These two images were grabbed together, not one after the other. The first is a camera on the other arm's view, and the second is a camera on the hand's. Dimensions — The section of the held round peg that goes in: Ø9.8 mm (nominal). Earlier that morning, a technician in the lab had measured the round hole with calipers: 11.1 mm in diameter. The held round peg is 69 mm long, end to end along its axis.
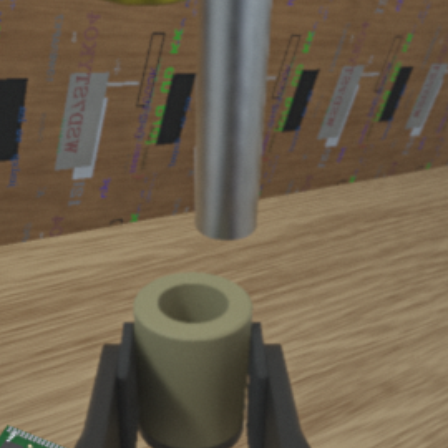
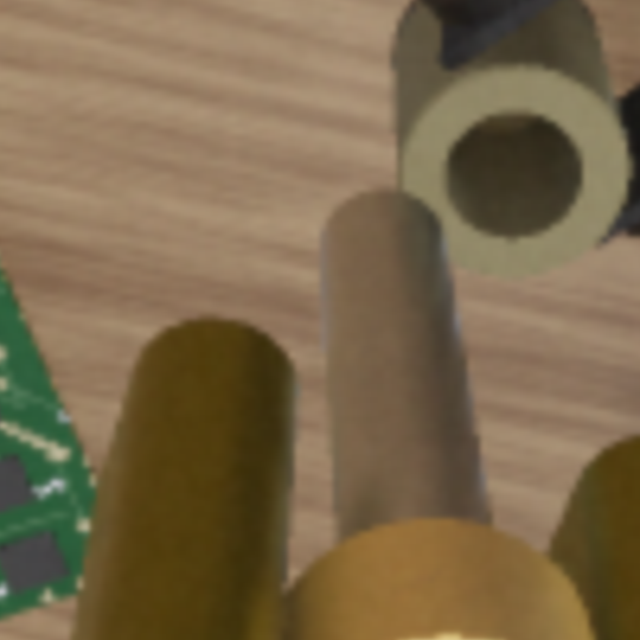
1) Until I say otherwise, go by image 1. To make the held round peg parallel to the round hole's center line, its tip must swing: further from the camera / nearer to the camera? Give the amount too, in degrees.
2° nearer
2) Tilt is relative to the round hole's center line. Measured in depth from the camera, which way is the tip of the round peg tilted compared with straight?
Away from the camera
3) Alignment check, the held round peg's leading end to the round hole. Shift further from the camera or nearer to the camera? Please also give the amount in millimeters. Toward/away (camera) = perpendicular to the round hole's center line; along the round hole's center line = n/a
10 mm nearer
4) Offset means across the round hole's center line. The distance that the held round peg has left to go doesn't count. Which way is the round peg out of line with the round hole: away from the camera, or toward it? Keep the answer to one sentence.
It is out of line away from the camera.
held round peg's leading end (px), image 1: [225, 223]
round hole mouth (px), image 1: [193, 302]
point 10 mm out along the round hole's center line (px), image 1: [194, 246]
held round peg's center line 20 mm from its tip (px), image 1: [230, 100]
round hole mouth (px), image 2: [513, 175]
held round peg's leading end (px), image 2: [382, 247]
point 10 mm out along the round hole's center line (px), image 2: [521, 230]
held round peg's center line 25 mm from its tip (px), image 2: [400, 402]
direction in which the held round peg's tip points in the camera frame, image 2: [-0.05, -0.44, 0.89]
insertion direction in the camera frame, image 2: [-0.02, -0.46, 0.89]
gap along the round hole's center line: 9 mm
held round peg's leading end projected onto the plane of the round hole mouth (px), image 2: [381, 199]
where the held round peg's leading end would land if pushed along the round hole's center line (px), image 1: [223, 270]
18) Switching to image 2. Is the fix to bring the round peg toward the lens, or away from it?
Toward the lens, 1 mm.
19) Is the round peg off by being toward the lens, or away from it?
Away from the lens, 1 mm.
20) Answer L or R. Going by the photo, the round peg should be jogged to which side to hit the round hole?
R
